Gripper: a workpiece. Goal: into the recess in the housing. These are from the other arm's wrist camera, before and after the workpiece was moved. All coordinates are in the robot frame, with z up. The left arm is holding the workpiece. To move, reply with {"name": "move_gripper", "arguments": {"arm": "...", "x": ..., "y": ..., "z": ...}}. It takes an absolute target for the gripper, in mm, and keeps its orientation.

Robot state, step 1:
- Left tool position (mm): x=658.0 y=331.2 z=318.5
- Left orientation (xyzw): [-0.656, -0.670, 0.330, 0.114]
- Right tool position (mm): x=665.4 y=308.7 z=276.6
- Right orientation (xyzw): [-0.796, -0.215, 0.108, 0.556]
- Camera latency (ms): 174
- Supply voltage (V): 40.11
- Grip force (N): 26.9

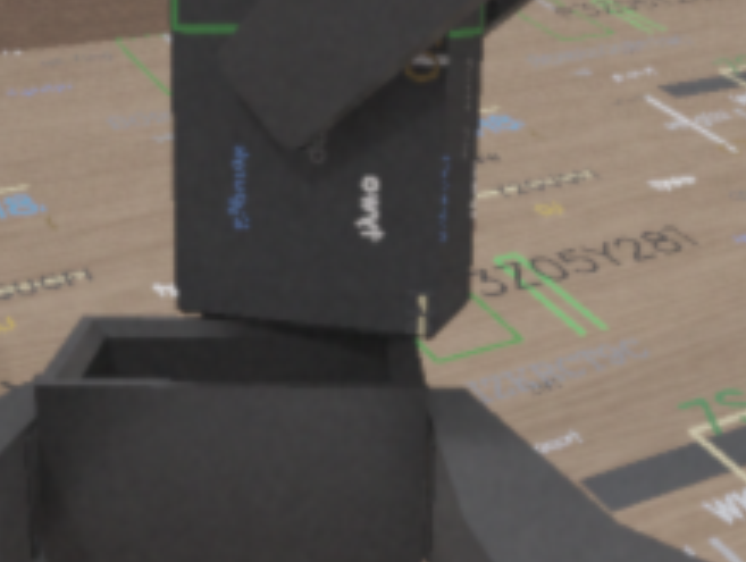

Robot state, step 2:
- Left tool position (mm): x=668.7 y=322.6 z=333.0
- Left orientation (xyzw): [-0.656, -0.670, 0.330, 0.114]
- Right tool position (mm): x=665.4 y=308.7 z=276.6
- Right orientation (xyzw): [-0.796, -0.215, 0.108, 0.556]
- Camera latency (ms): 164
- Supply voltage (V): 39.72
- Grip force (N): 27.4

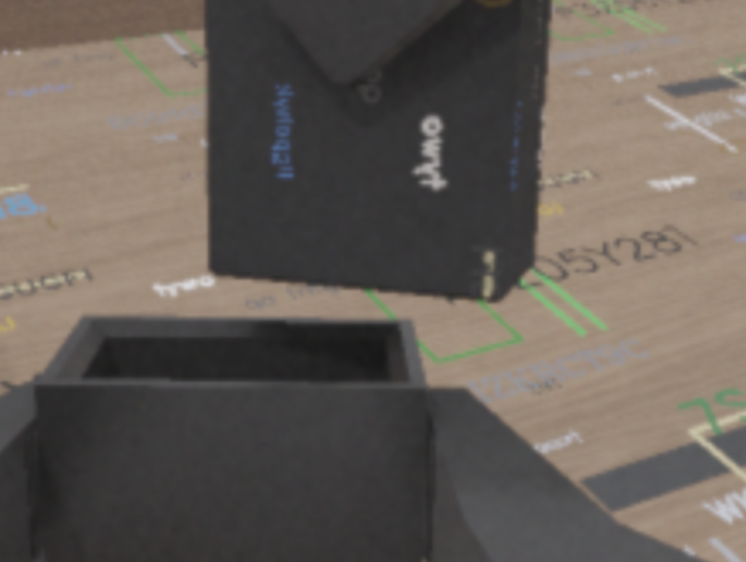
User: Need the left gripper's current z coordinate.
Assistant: 333.0 mm
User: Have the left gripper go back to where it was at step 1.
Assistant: {"name": "move_gripper", "arguments": {"arm": "left", "x": 658.0, "y": 331.2, "z": 318.5}}
